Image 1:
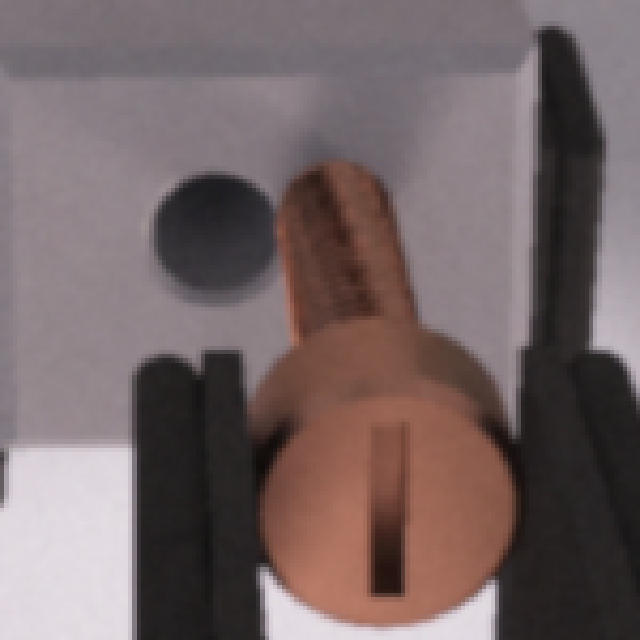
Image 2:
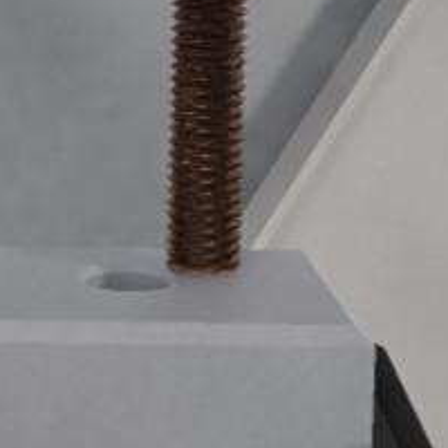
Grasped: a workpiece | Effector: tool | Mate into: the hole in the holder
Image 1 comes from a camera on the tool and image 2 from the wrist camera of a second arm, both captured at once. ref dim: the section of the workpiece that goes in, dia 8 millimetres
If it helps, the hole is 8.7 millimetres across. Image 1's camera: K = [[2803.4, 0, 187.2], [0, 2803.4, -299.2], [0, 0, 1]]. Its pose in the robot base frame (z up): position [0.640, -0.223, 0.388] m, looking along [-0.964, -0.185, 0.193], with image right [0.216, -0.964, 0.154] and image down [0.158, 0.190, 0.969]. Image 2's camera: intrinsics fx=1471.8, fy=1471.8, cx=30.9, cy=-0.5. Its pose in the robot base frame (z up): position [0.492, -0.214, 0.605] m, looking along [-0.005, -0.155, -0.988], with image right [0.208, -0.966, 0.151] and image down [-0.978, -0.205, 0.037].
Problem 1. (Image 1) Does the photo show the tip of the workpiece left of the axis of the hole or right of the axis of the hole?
Right
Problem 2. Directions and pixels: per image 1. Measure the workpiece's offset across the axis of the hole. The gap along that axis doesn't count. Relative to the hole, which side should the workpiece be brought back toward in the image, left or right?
Left
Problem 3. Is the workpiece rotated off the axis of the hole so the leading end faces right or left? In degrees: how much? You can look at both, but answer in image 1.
Left, 0.2 deg
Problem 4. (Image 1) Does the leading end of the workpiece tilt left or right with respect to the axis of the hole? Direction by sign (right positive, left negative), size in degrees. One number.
-0.2
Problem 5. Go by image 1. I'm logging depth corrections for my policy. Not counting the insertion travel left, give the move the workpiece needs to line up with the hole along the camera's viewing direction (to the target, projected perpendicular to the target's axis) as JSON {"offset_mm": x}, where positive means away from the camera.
{"offset_mm": 1.1}
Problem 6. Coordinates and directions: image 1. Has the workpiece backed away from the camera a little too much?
No
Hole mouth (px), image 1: (216, 237)
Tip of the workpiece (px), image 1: (334, 212)
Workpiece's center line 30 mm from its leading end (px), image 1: (374, 438)
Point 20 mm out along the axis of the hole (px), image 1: (226, 382)
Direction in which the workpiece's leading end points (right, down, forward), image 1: [-0.02, -0.25, 0.97]
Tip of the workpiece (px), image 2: (202, 266)
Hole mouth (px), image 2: (127, 277)
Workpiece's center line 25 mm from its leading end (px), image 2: (209, 25)
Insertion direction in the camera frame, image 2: [-0.01, 1.00, 0.09]
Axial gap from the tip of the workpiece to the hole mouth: 0.6 mm
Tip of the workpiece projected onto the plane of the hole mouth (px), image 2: (202, 272)
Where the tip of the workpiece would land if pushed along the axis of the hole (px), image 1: (334, 208)
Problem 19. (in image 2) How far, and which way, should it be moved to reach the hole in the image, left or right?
7.6 mm left
